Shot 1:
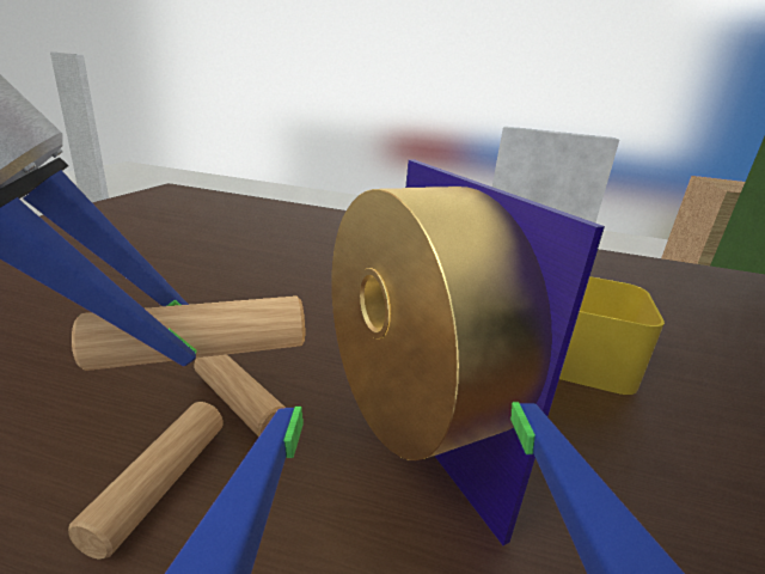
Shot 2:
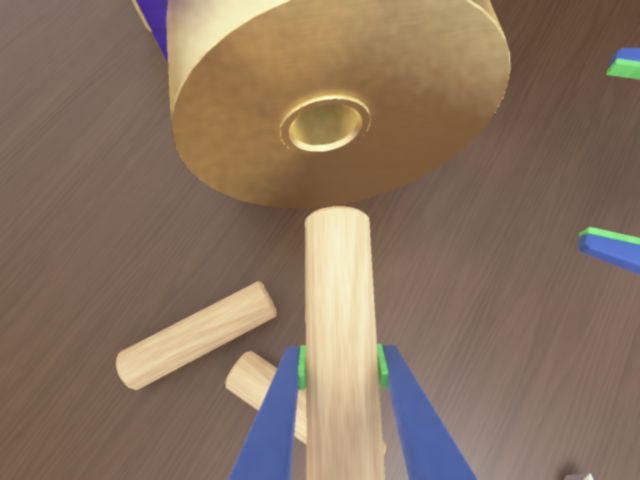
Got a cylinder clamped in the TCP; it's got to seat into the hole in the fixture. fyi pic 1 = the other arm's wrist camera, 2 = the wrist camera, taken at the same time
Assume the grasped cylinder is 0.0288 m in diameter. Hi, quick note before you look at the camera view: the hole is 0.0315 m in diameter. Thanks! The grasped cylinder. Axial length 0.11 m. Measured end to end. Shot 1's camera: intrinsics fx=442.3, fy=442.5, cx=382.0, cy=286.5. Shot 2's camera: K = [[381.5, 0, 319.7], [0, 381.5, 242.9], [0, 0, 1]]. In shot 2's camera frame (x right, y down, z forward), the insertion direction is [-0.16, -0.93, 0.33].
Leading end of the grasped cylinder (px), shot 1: x=301, y=320
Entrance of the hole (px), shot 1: x=371, y=303
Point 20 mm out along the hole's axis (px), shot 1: x=341, y=308
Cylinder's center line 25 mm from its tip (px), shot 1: x=256, y=324
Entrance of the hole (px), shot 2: x=325, y=129
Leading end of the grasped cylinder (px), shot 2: x=336, y=217
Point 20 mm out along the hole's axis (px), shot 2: x=332, y=165
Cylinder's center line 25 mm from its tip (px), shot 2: x=338, y=271
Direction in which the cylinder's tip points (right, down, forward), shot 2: [-0.02, -0.95, 0.31]
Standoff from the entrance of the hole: 43.4 mm
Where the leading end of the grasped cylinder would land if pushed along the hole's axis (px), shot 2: x=321, y=137
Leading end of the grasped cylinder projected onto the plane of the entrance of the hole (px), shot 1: x=369, y=309
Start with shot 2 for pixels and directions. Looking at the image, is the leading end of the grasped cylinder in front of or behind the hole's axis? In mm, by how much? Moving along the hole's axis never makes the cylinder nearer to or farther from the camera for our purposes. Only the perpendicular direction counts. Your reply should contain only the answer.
5.2 mm behind
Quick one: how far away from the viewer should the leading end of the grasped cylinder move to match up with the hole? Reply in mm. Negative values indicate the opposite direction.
-5.2
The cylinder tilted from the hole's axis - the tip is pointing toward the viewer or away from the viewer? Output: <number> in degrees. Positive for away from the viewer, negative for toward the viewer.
0
